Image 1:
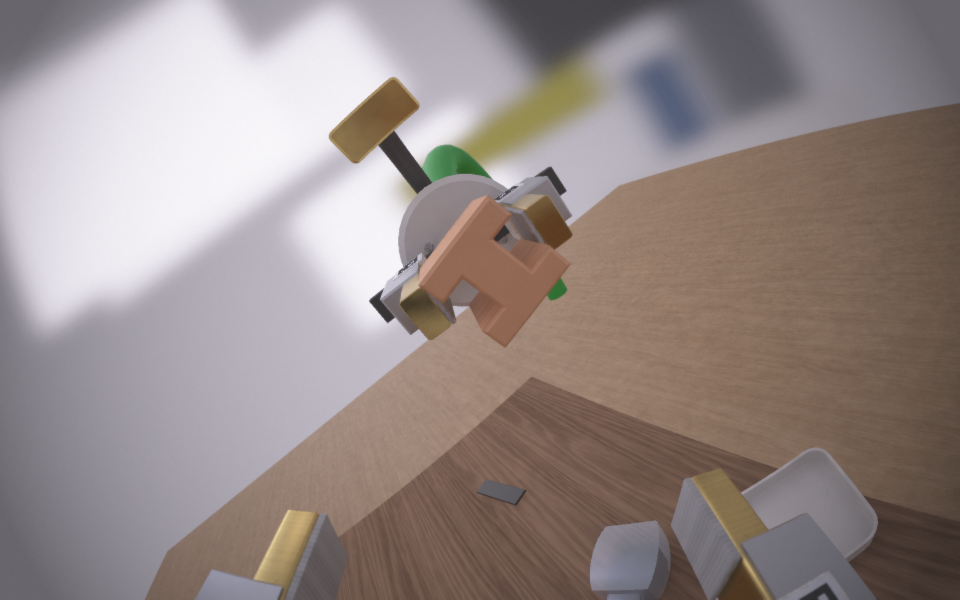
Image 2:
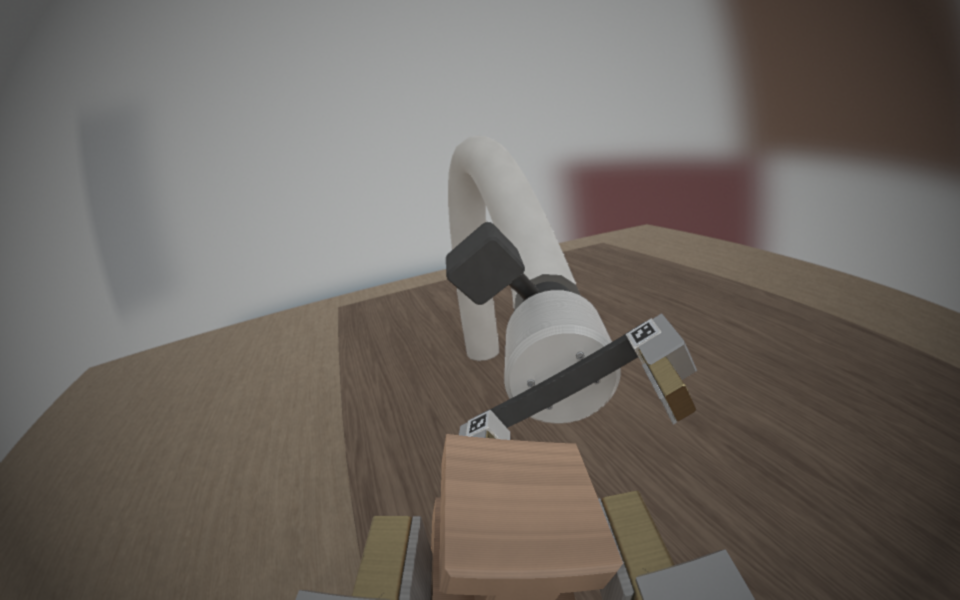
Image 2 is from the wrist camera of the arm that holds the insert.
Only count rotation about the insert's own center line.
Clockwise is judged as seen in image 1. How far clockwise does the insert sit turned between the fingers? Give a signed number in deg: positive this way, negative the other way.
-16
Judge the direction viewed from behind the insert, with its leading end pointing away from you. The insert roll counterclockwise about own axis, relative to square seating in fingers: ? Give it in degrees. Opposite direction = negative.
-16
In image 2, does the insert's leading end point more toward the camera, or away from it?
away
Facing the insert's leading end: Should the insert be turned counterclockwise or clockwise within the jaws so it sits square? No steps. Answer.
clockwise
